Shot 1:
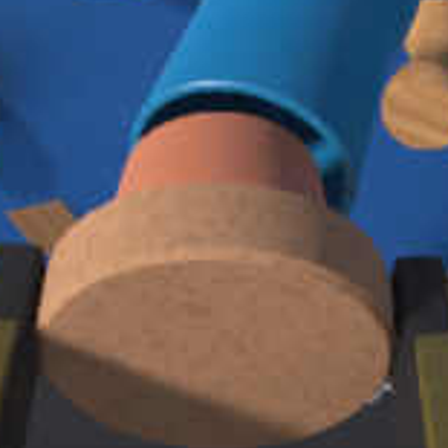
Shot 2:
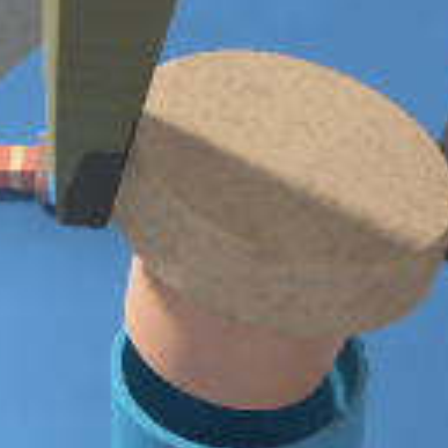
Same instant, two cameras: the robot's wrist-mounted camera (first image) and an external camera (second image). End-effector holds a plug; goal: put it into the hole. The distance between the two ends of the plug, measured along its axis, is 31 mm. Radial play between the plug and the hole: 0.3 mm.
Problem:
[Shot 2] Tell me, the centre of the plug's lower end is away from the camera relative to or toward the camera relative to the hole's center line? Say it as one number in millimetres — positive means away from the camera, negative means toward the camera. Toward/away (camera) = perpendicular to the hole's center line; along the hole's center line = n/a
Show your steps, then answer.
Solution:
Shot 2: leading end at (226, 332), hole at (239, 360)
Shot 1: leading end at (221, 185), hole at (239, 175)
Let g be the gap along the axis, d the offset away from shot 2's camera, and s the offset to the right in shot 2
s ≈ -1.8 mm
In shot 2 it looks 3.6 mm out along the axis: 0.7 g + 0.72 d = 3.6
In shot 1 it looks 2.2 mm out along the axis: 0.72 g - 0.69 d - 0.02 s = 2.2
Solving: g = 4.0 mm, d = 1.1 mm
=> 1.1
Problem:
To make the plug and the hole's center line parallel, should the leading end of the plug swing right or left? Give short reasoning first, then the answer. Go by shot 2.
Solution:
Leading end at (226, 332)
30 mm back along its center line: (292, 155)
If it were straight, that would be at (230, 154)
The difference has a component of 62.7 px right
At about 8.3 px/mm, that's 62.7 / 8.3 = 7.6 mm
Its rear end leans asin(7.6 / 30) = 15° that way, so its leading end points left
=> right
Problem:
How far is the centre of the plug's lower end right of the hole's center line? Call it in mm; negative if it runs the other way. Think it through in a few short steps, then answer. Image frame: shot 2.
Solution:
Leading end at (226, 332), hole at (239, 360)
Gap along the axis ≈ 4.1 mm
Pushed straight in, it lands at (225, 354)
Its miss has a component of 13.8 px left
Scale that way ≈ 7.65 px/mm
Offset = 13.8 / 7.65 = 1.8 mm
=> -1.8
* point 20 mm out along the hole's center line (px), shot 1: (198, 278)
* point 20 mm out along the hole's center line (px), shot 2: (242, 247)
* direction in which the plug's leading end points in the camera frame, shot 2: [-0.22, 0.80, 0.56]
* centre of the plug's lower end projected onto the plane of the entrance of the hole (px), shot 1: (229, 166)
